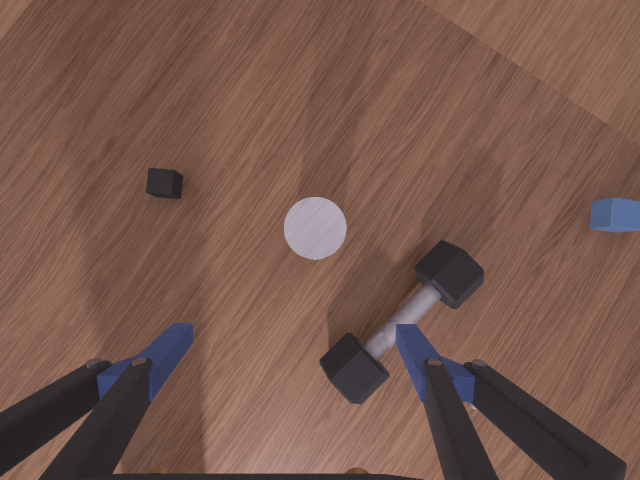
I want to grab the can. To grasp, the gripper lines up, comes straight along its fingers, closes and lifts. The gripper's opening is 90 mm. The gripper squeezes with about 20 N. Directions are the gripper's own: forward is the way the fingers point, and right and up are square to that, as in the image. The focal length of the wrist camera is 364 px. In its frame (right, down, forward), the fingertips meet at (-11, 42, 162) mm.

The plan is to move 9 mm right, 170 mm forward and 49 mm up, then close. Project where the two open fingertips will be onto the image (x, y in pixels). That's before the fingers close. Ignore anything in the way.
(265, 193) and (367, 194)

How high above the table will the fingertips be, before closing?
124 mm

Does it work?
No

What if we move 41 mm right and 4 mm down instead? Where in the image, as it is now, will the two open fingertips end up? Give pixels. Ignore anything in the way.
(285, 340) and (486, 341)

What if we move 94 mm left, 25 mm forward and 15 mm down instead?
(30, 337) and (204, 338)

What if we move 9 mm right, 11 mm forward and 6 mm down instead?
(220, 335) and (409, 336)

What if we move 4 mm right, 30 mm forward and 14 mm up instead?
(218, 281) and (392, 282)

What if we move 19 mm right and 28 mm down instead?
(238, 389) and (433, 389)

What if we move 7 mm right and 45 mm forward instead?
(232, 297) and (391, 298)

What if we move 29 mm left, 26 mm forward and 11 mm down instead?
(154, 329) and (327, 329)

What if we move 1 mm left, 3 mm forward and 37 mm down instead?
(197, 402) and (387, 402)
